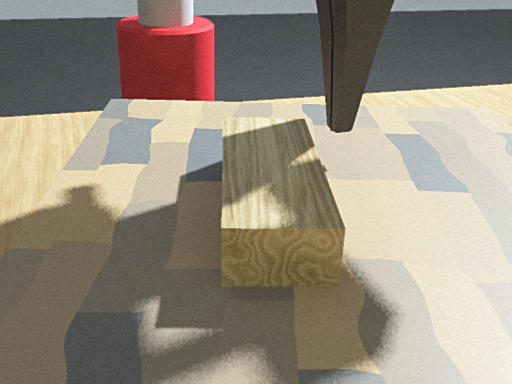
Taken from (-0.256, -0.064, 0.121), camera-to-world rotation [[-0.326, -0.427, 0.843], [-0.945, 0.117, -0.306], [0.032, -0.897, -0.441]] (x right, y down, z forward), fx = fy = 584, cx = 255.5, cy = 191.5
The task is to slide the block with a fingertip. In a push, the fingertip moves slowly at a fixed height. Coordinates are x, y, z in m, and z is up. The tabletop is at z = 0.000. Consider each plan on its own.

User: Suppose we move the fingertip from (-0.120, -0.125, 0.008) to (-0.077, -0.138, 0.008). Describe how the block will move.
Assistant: It slides along with almost no turn.

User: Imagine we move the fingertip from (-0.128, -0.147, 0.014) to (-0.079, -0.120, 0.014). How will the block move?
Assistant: It slides, and turns clockwise by about 15° (seen from above).

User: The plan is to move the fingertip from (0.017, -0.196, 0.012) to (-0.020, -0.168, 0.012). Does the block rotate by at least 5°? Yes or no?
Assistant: No

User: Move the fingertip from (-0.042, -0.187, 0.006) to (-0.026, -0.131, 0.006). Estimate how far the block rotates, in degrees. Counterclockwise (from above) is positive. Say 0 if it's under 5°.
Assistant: 41

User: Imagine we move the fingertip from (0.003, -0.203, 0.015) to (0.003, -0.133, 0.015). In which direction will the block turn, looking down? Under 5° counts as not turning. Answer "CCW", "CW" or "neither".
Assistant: CCW

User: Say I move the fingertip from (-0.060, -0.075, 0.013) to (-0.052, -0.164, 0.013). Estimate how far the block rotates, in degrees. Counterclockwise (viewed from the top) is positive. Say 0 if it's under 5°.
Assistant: 33
